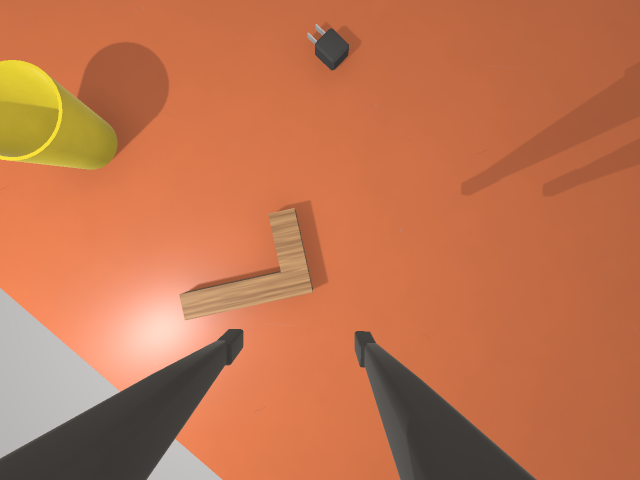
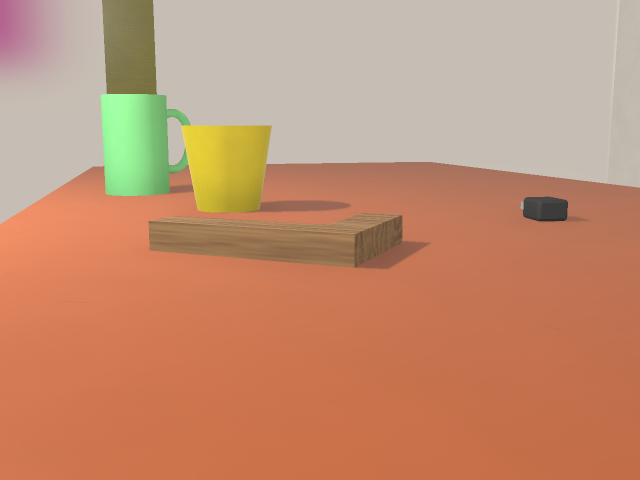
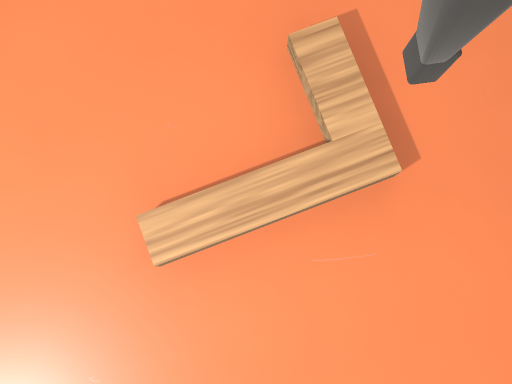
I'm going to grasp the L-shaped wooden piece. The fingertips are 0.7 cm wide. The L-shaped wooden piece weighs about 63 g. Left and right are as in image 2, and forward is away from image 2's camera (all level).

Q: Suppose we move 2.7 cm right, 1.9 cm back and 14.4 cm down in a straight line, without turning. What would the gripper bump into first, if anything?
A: Nothing
